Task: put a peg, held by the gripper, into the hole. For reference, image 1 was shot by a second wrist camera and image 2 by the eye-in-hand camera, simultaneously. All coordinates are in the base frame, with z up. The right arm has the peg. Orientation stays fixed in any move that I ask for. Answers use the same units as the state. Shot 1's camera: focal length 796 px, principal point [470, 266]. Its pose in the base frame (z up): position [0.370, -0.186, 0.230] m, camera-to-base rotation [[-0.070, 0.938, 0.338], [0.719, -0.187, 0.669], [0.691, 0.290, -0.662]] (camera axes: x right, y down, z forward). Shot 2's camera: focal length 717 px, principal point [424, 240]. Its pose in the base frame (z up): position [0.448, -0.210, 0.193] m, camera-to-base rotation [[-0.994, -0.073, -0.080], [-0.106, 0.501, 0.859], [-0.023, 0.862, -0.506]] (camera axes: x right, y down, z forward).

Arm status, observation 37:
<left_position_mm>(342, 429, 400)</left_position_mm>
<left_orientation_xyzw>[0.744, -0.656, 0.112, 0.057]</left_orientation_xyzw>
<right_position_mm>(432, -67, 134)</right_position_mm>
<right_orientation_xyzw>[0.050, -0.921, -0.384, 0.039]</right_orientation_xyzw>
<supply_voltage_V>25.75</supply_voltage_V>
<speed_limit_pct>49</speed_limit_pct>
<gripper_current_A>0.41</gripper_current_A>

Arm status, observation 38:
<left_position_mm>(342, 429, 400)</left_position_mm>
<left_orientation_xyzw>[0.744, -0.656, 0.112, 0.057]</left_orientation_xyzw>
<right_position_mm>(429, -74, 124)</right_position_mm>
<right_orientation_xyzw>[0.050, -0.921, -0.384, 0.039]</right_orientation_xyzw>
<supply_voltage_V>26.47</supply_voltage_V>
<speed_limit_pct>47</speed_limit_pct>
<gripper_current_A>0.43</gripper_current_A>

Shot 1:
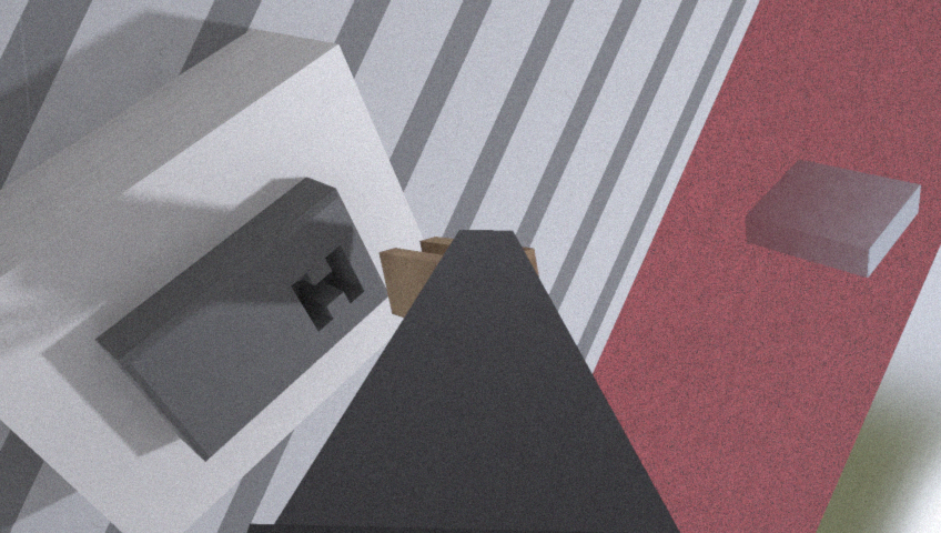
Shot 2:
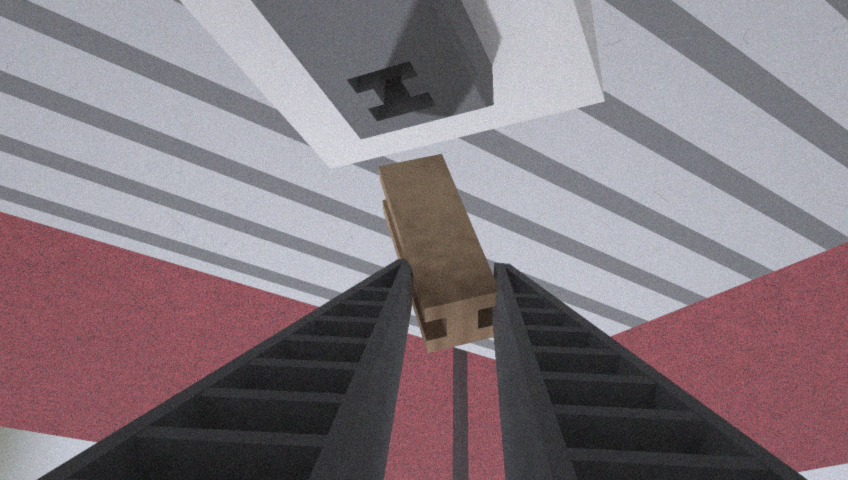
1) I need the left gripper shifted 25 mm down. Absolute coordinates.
(342, 429, 375)
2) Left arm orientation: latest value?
[0.744, -0.656, 0.112, 0.057]
